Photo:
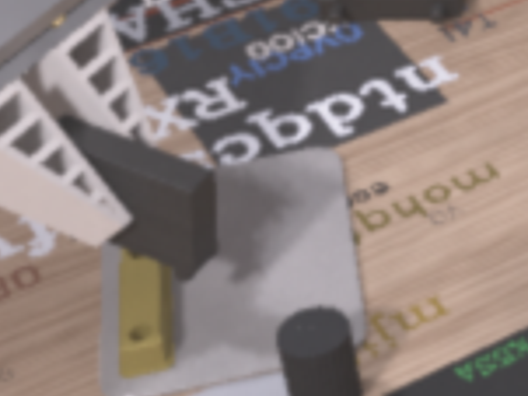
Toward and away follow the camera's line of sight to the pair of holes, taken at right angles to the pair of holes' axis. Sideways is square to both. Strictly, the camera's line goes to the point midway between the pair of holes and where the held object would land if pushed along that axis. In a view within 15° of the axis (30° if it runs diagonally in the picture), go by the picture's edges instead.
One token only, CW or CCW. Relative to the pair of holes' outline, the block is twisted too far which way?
CCW
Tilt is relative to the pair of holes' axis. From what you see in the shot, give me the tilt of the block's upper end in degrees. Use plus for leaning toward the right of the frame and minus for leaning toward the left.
8°
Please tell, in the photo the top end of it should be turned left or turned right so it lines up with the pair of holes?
left
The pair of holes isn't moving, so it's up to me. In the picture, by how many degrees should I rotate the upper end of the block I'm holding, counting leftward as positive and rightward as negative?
8°
